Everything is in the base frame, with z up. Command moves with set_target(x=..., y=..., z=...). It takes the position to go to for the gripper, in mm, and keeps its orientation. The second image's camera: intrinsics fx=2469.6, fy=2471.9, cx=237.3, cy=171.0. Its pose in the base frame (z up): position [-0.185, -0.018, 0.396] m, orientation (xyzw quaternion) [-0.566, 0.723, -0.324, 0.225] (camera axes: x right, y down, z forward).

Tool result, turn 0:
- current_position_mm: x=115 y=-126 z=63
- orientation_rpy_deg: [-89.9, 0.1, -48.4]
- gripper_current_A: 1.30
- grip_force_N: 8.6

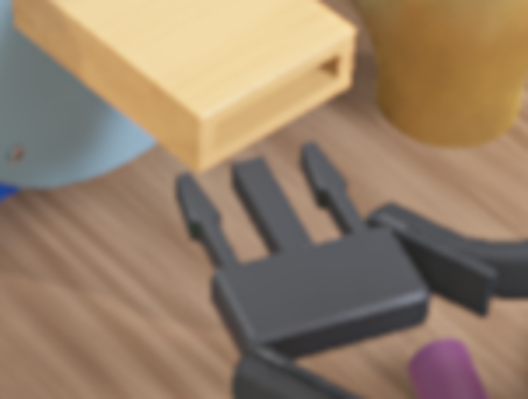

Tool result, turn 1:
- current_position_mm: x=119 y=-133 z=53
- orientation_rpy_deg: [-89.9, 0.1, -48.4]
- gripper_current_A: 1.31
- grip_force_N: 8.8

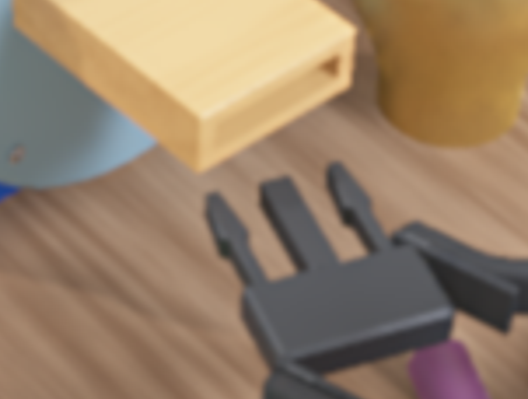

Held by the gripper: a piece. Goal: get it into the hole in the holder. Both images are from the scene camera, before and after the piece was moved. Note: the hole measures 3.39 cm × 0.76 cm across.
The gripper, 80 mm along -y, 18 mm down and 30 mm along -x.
set_target(x=89, y=-213, z=35)

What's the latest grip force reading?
8.8 N
